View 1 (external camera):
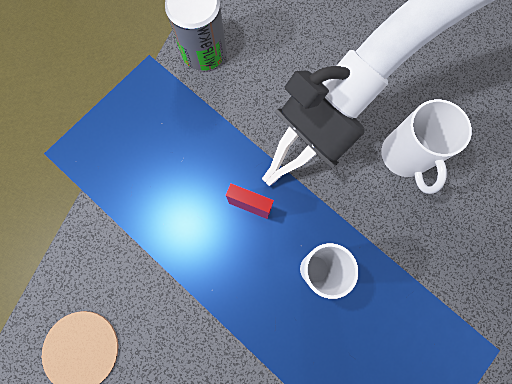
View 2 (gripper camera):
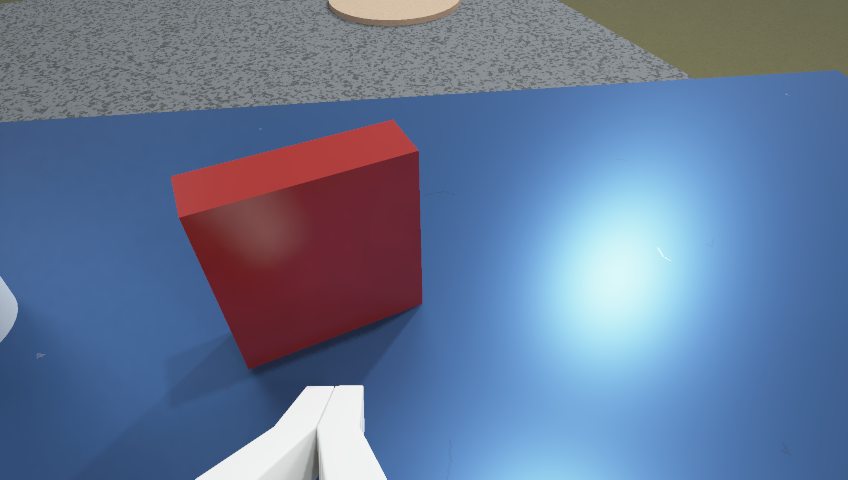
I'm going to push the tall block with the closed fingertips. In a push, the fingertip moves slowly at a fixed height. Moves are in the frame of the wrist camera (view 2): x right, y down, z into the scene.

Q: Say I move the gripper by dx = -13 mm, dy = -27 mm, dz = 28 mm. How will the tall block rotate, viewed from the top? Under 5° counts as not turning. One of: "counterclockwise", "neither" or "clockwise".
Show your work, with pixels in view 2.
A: The push goes from (335, 408) to (308, 297).
In view 2, it goes mostly up.
The center of mass is at (317, 250). Projected to the push's height, it's at (326, 290).
The push's line passes left of the center of mass.
Pushing up, left of the center of mass, turns it clockwise.
Answer: clockwise

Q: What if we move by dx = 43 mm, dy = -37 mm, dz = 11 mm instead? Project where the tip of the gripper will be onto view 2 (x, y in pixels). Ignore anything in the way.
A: (490, 267)

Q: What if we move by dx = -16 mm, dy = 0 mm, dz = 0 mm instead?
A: (276, 408)

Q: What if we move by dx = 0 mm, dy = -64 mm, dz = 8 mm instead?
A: (340, 175)
